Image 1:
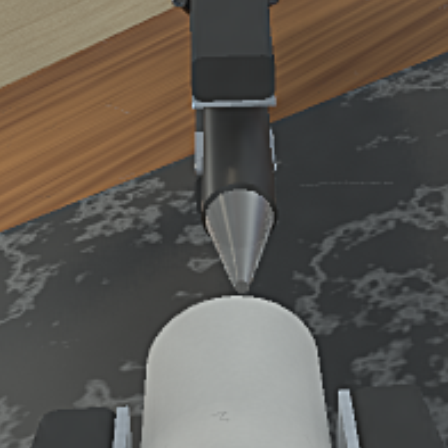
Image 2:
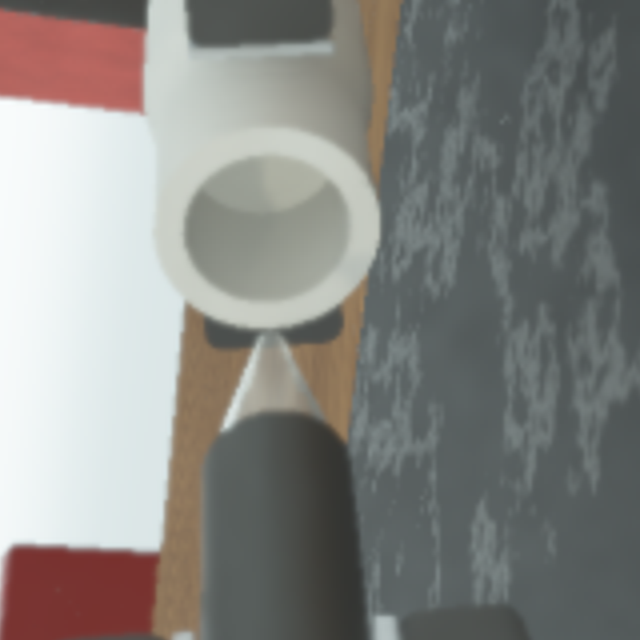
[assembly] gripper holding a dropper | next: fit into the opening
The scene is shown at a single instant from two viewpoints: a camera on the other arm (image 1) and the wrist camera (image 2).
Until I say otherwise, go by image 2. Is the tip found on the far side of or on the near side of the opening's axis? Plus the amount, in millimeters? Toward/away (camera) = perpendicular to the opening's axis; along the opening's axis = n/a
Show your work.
Image 2: tip at (270, 341), opening at (267, 229)
Image 1: tip at (241, 287), opening at (233, 368)
Let g be the gap along the axis, d the offset away from image 2's camera, and s the offset to the right in image 2
s ≈ -0.3 mm
In image 2 it looks 11.0 mm out along the axis: 0.48 g + 0.88 d = 11.0
In image 1 it looks 12.3 mm out along the axis: 0.61 g - 0.01 d - 0.79 s = 12.3
Solving: g = 19.8 mm, d = 1.7 mm
Answer: far side, 1.7 mm
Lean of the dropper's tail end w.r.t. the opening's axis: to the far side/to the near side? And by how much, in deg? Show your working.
If it were straight, the dropper would be seen about 31° from end-on
It's seen about 32° from end-on
Its tail end leans 32 - 31 = 1° to the far side, so its tip points to the near side
Answer: far side, 1°
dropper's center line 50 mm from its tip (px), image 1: (237, 143)
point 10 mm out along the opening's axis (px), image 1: (231, 326)
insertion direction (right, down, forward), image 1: [0.14, 0.35, -0.93]
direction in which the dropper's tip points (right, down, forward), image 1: [0.13, 0.36, -0.93]
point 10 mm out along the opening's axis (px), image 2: (270, 275)
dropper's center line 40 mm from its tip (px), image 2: (283, 605)
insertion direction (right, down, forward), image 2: [-0.13, -0.37, 0.92]
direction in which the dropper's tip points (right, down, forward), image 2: [-0.12, -0.38, 0.92]
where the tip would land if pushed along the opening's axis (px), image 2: (265, 244)
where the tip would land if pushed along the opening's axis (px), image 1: (246, 365)
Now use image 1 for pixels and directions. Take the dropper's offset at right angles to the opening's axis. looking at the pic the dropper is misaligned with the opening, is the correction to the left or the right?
to the left
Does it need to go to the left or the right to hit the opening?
left
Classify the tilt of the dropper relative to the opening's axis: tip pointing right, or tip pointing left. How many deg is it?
left, 1°
